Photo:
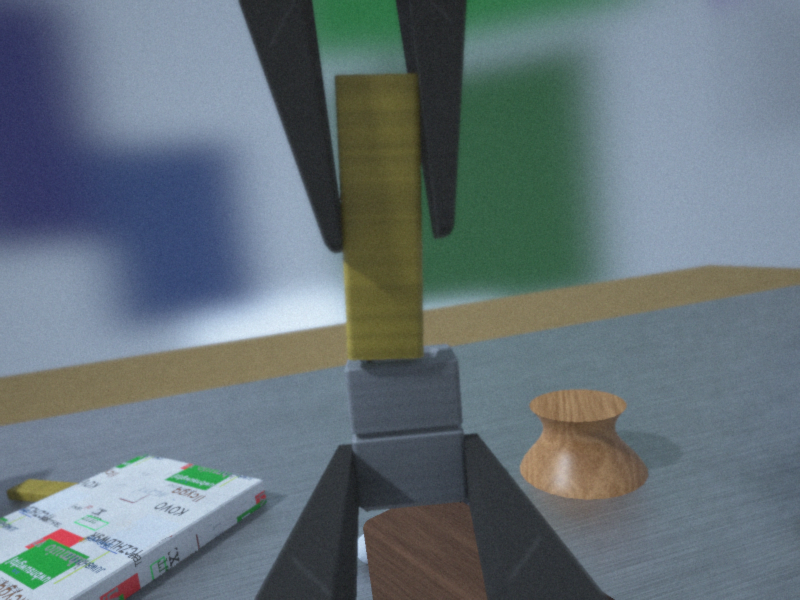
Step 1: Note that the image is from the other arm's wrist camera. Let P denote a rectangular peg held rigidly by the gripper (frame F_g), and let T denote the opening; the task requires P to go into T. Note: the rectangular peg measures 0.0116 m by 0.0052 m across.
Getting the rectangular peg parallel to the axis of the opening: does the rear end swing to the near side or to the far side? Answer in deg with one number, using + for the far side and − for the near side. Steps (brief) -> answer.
If it were straight, the rectangular peg would be seen about 77° from end-on
It's seen about 72° from end-on
Its rear end leans 77 - 72 = 5° to the near side, so its tip points to the far side
So: 5

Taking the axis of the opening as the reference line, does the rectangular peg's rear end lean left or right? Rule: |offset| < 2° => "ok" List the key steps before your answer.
Tip at (385, 353)
30 mm back along its center line: (379, 152)
If it were straight, that would be at (367, 155)
The difference has a component of 12.2 px right
At about 6.91 px/mm, that's 12.2 / 6.91 = 1.8 mm
Its rear end leans asin(1.8 / 30) = 3° that way, so its tip points left
So: Right

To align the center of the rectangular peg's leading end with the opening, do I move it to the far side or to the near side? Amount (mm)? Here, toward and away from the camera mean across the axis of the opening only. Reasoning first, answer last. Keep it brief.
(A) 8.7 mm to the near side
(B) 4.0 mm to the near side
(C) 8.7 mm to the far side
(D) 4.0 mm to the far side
Tip at (385, 353), opening at (400, 355)
Gap along the axis ≈ 1.4 mm
Pushed straight in, it lands at (386, 362)
Its miss has a component of 6.1 px to the near side
Scale that way ≈ 1.52 px/mm
Offset = 6.1 / 1.52 = 4.0 mm
So: D
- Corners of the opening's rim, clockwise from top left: (364, 354), (434, 348), (438, 355), (363, 362)
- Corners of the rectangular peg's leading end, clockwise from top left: (349, 349), (421, 347), (424, 357), (347, 360)
